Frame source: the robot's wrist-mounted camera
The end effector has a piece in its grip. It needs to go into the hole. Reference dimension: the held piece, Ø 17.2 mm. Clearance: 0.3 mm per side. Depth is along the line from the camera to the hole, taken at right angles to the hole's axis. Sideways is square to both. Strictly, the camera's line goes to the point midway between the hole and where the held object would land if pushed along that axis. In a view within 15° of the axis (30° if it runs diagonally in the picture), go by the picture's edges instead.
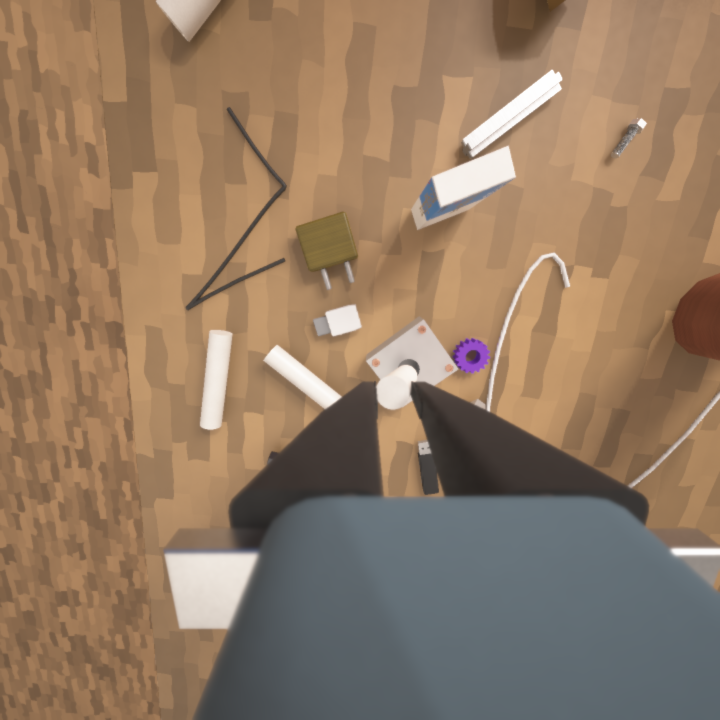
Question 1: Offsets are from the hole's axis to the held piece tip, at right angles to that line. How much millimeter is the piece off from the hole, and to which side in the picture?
4 mm to the left

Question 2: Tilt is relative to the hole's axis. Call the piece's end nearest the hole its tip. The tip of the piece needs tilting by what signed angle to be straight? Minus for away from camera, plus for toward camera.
+15°

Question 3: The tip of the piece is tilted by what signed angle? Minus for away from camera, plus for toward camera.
-15°

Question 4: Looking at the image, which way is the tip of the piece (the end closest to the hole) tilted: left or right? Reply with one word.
right

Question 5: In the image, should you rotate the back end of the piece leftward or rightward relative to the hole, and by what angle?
Rightward, 6°
